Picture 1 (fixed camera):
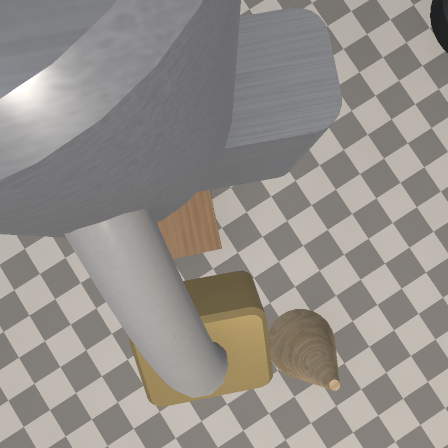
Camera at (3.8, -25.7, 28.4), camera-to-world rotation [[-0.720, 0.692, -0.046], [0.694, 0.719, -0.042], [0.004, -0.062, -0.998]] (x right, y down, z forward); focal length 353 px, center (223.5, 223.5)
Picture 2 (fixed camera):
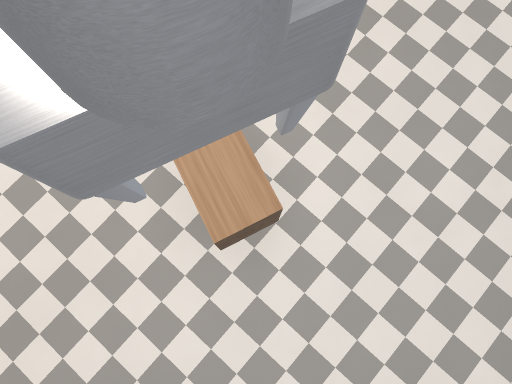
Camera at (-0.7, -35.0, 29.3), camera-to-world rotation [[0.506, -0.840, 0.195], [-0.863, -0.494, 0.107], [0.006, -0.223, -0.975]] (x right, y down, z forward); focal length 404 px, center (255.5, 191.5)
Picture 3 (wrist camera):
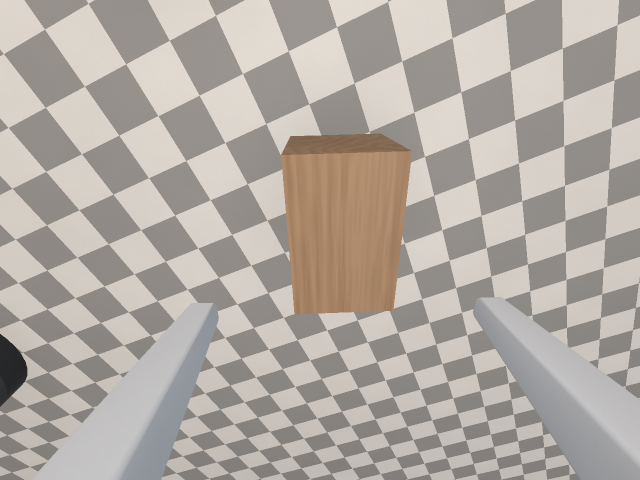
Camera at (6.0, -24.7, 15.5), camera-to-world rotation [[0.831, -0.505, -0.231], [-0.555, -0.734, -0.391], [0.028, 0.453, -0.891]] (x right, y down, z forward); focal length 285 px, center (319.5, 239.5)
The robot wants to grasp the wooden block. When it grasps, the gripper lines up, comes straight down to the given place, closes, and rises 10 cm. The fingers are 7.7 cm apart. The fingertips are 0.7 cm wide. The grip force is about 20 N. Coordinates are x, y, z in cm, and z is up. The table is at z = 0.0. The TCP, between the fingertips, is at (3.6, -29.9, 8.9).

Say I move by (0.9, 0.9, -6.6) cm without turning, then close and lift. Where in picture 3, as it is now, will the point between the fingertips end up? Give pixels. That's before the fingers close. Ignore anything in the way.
(337, 197)

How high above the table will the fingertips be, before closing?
2.3 cm

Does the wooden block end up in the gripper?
Yes
